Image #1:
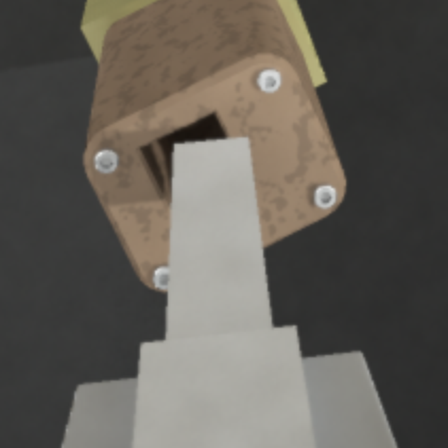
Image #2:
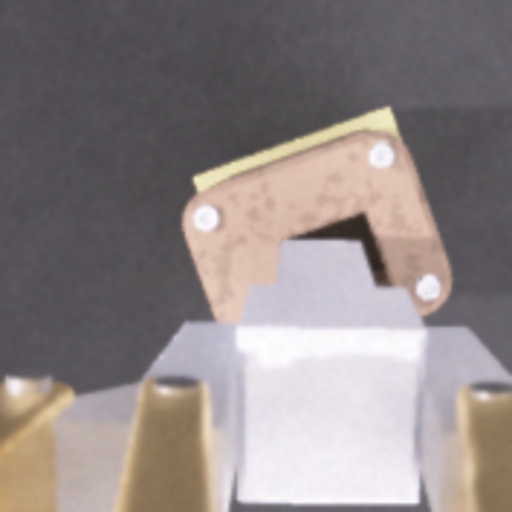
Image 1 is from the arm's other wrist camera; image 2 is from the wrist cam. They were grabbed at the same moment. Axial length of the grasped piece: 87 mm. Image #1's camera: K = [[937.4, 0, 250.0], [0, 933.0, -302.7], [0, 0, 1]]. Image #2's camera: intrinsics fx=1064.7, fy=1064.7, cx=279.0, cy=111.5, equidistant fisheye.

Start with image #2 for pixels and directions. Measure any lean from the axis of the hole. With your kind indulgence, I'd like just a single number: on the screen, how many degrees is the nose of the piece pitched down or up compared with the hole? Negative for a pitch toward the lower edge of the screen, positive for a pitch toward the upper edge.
+2°
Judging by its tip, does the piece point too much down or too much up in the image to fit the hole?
up
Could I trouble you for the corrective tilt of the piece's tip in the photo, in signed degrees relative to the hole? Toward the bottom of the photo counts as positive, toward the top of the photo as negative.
+2°
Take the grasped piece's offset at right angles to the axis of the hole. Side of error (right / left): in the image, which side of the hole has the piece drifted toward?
Left
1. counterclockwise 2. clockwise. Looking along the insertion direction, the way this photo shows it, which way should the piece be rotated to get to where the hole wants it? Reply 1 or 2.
1
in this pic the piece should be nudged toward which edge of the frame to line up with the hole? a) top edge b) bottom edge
a
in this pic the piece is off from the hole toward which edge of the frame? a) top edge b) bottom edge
b
